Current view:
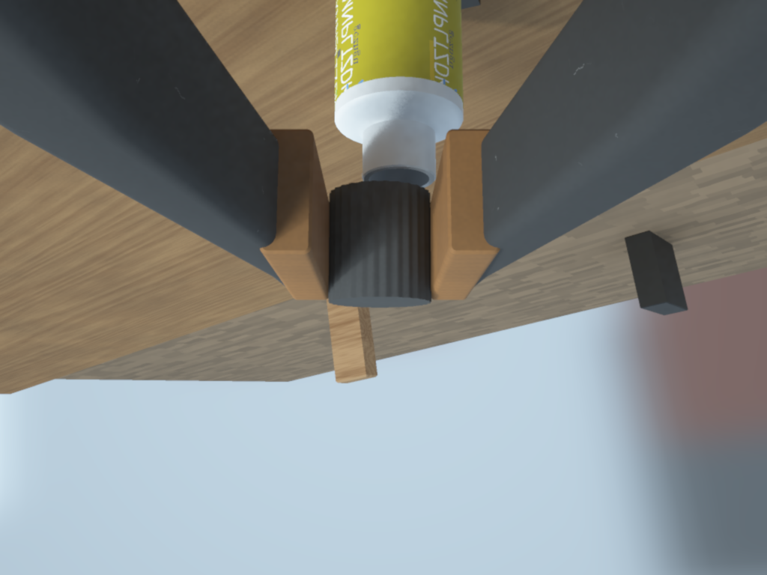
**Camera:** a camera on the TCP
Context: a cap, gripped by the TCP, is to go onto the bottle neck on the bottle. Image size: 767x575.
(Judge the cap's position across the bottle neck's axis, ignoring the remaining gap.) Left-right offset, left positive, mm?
4.3 mm

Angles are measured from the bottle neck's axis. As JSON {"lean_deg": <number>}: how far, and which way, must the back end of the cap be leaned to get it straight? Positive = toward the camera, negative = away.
{"lean_deg": 4}
